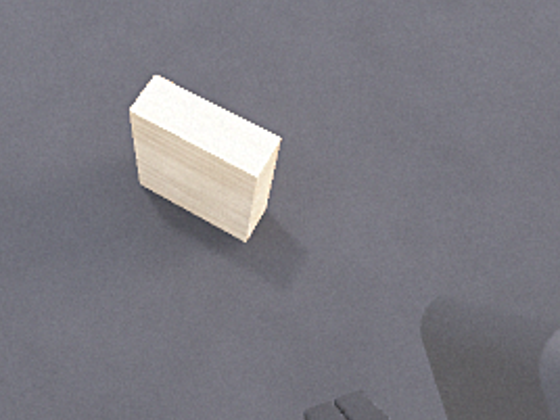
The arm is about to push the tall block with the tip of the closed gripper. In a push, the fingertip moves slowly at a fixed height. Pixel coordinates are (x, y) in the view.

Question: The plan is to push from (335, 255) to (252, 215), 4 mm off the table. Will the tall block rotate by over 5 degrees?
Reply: No.
